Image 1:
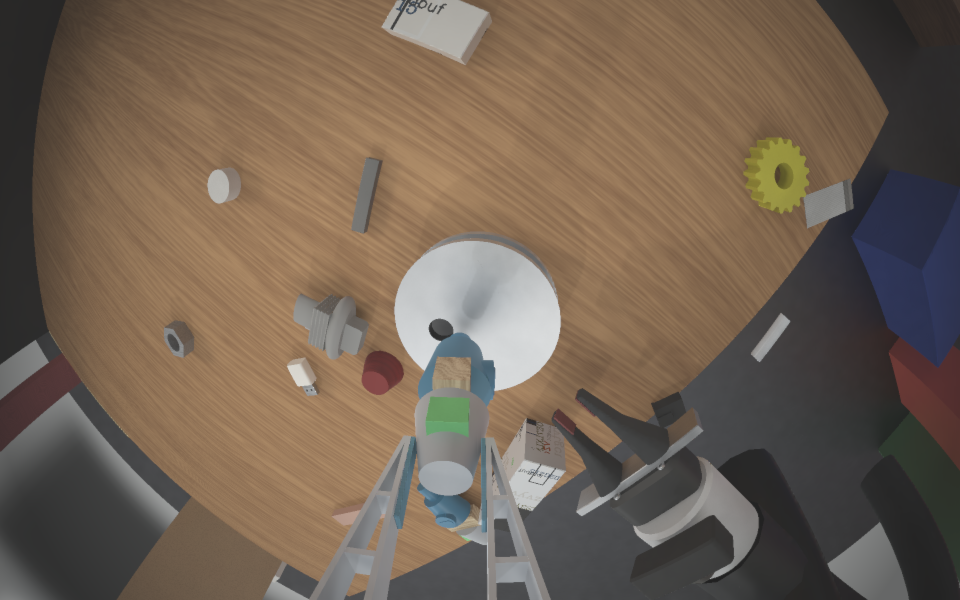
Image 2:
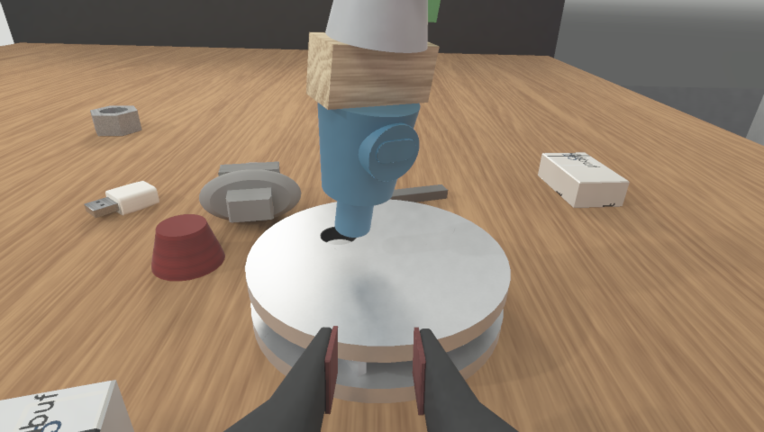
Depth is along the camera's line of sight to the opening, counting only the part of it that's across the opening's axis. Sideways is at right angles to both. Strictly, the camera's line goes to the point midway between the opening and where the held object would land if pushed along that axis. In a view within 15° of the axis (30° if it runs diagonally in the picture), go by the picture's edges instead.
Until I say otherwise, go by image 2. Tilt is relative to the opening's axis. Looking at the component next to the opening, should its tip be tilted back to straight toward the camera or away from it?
Its tip should be tilted back toward the camera.
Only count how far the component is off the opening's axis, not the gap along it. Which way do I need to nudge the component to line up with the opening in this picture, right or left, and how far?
Left, 5.2 mm
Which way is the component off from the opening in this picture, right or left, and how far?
Right, 5.2 mm
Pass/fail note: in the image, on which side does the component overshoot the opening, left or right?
Right
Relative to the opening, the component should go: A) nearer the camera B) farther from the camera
B
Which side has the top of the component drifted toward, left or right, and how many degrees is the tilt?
Right, 6°
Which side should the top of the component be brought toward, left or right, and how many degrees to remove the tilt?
Left, 6°
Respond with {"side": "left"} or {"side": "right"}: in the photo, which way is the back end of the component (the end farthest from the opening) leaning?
{"side": "right"}
